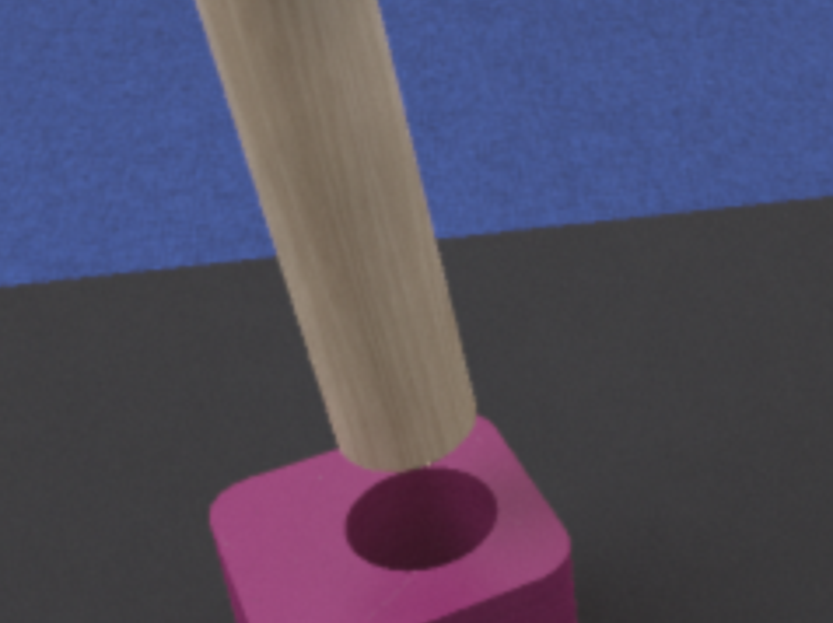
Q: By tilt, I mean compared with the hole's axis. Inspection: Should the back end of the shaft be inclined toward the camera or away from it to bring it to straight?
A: The back end should be inclined 2° away from the camera.
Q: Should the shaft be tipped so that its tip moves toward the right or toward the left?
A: Its tip should move toward the left.
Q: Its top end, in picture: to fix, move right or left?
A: right
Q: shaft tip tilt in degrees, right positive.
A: 5
